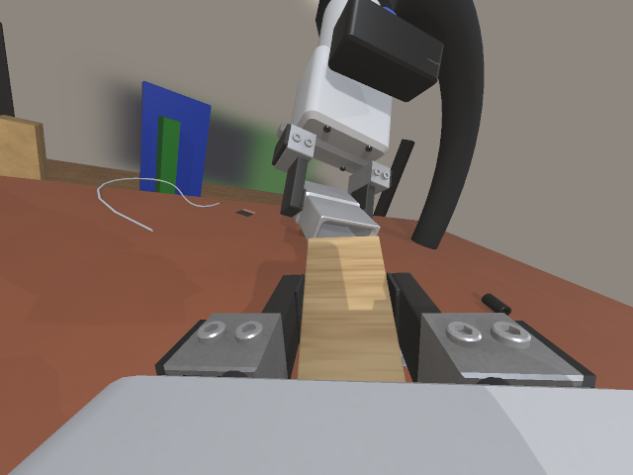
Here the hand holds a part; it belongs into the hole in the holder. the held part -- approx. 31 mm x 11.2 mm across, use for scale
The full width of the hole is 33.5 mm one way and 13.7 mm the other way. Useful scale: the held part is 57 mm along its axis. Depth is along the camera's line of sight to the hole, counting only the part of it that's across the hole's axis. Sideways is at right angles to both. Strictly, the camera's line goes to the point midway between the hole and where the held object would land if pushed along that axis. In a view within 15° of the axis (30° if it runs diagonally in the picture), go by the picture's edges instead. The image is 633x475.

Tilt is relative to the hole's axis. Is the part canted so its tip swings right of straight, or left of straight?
Right
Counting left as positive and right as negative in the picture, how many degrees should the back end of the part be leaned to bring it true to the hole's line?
-24.5°
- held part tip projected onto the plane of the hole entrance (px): (326, 220)
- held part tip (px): (342, 244)
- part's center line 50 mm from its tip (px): (349, 370)
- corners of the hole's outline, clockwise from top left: (325, 222), (374, 231), (364, 249), (317, 243)
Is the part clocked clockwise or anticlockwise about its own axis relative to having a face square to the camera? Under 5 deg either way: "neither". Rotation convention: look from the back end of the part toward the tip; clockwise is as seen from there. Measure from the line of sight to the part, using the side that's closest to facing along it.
neither
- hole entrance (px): (346, 237)
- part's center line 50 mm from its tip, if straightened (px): (412, 345)
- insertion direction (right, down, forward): [-0.30, -0.54, 0.79]
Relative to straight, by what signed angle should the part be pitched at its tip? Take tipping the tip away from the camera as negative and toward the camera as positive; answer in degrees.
-3.4°
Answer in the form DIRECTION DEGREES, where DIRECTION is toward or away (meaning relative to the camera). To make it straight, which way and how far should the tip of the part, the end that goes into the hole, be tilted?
away 3.4
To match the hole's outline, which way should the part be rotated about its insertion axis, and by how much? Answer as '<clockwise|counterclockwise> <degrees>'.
clockwise 27.6
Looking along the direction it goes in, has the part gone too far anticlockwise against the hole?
Yes
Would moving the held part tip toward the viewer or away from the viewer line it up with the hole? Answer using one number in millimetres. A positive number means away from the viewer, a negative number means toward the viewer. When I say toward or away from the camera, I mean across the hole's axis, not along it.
18.5
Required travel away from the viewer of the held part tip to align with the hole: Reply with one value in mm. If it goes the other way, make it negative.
18.5
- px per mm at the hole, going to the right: 1.7
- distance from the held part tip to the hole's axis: 18.9 mm
